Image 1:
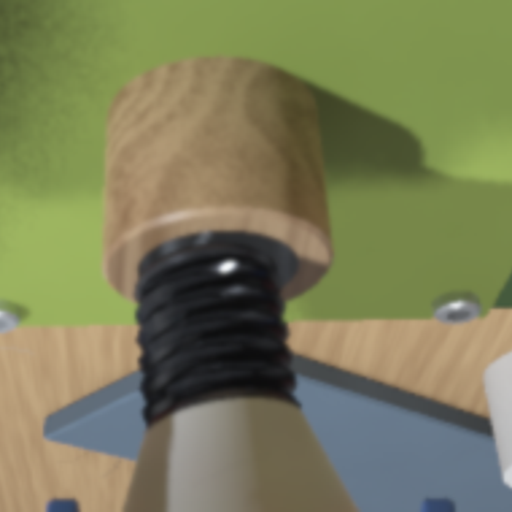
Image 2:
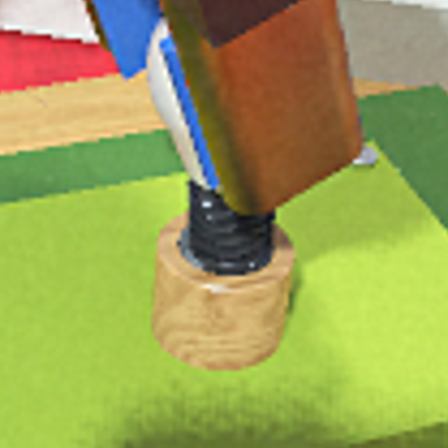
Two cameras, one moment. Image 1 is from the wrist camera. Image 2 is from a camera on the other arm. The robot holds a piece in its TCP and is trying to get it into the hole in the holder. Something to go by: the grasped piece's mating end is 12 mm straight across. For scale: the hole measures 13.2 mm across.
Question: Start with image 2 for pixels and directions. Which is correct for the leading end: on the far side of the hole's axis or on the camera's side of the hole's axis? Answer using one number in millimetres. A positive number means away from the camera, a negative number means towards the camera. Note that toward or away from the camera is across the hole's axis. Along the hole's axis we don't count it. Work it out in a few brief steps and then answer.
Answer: Image 2: leading end at (230, 246), hole at (226, 246)
Image 1: leading end at (206, 277), hole at (218, 269)
Let g be the gap along the axis, d the offset away from image 2's camera, and s the offset to the right in image 2
s ≈ 0.6 mm
In image 2 it looks 0.0 mm out along the axis: 0.8 g + 0.59 d = 0.0
In image 1 it looks -1.0 mm across the axis (right is positive): 0.84 d - 0.54 s = -1.0
Solving: g = 0.6 mm, d = -0.8 mm
=> -0.8
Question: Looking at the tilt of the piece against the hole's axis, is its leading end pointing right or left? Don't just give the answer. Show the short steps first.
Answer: Leading end at (230, 246)
10 mm back along its center line: (232, 181)
If it were straight, that would be at (237, 183)
The difference has a component of 5.5 px left
At about 7.7 px/mm, that's 5.5 / 7.7 = 0.7 mm
Its rear end leans asin(0.7 / 10) = 4° that way, so its leading end points right
=> Right
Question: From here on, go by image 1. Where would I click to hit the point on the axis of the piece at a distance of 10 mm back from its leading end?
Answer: (221, 405)
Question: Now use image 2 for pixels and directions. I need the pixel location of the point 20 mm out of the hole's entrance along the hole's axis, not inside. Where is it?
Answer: (240, 116)
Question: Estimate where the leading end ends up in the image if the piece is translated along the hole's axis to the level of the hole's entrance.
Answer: (229, 250)
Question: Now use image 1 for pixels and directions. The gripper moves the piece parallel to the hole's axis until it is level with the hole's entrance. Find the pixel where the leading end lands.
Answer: (206, 270)
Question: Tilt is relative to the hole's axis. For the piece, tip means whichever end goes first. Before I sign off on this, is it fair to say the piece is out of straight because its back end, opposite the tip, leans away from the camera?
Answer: No
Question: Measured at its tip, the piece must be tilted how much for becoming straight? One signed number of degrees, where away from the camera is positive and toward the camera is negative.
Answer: -2°
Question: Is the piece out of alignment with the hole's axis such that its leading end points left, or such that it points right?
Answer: Left
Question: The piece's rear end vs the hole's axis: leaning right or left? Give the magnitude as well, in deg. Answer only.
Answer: 4° right
